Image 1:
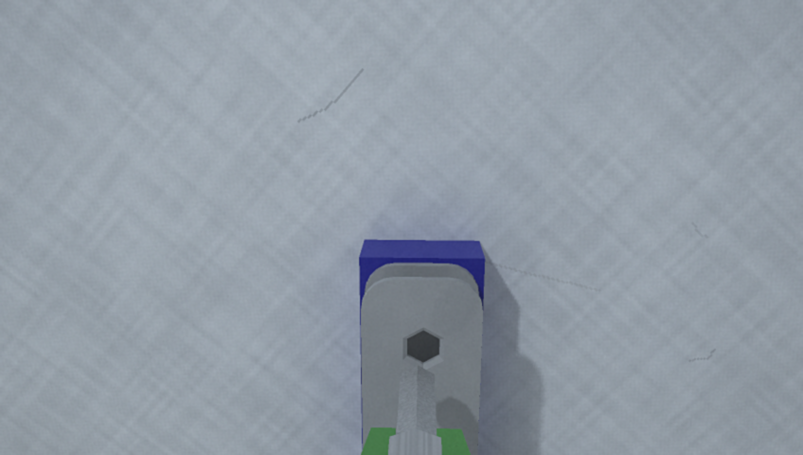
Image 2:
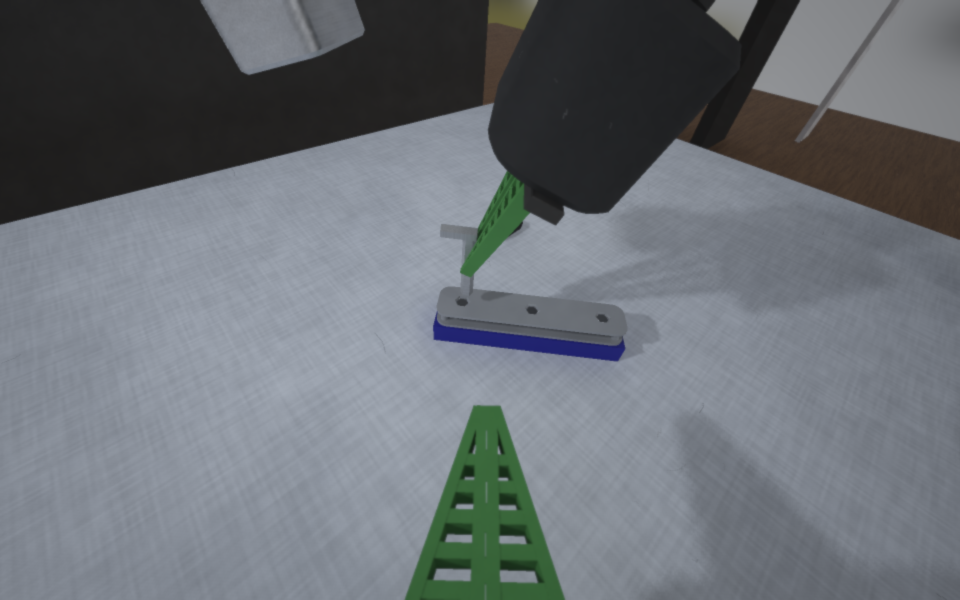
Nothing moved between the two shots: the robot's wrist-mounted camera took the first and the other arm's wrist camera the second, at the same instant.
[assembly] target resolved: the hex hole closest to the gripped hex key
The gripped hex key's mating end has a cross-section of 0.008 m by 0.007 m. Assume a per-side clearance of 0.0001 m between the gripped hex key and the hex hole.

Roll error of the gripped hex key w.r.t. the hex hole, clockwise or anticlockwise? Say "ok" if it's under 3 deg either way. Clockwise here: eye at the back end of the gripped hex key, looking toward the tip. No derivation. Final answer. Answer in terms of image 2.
ok
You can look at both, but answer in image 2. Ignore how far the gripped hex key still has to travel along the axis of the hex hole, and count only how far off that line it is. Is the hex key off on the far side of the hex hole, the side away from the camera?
No
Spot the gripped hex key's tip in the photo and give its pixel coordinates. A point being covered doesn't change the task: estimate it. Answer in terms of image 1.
(417, 381)
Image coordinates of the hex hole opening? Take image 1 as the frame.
(423, 349)
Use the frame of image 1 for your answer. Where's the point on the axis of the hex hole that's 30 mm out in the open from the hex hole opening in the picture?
(424, 424)
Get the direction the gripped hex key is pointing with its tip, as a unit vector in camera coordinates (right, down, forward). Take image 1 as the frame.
[0.03, -0.28, 0.96]
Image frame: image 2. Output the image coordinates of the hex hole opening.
(462, 301)
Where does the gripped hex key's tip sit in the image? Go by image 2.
(466, 292)
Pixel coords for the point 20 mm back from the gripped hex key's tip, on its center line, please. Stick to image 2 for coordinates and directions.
(467, 269)
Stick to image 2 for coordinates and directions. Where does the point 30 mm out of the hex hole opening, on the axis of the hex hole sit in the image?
(463, 266)
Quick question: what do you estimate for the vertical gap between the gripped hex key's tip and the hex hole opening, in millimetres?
10
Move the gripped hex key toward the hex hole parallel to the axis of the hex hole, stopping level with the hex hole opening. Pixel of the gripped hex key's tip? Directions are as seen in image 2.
(466, 302)
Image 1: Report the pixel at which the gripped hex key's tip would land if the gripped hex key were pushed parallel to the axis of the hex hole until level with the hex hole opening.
(417, 359)
